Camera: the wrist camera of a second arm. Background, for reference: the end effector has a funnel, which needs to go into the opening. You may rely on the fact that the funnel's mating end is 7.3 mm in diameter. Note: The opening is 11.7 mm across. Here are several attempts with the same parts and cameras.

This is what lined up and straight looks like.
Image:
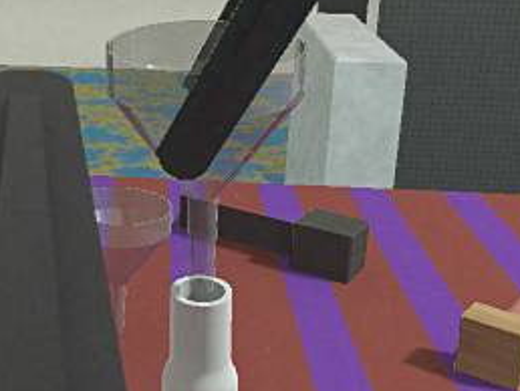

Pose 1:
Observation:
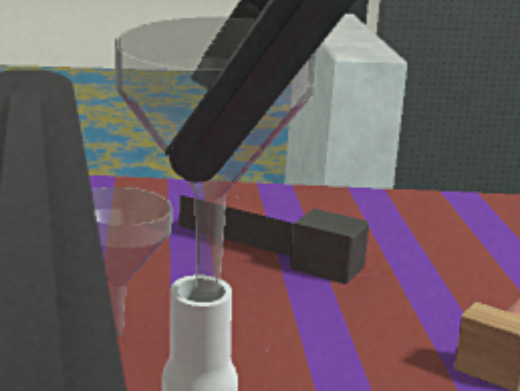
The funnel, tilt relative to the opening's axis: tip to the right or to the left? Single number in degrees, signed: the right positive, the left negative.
0
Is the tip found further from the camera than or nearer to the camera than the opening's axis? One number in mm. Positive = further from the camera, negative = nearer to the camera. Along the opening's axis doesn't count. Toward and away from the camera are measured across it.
0
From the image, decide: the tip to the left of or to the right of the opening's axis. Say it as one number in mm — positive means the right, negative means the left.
2
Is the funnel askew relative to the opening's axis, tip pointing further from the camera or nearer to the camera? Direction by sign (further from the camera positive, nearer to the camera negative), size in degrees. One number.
0
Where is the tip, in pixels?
(208, 285)
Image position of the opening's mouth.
(201, 290)
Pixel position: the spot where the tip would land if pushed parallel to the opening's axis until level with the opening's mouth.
(207, 290)
